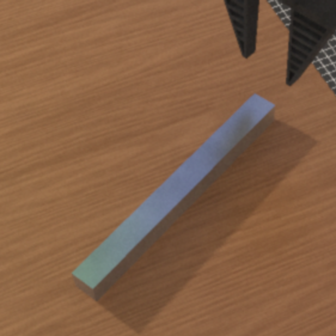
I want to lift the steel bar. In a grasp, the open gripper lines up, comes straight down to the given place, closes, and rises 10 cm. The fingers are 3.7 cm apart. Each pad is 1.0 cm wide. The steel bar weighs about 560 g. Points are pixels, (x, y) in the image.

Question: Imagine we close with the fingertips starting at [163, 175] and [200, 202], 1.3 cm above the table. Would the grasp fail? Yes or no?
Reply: No
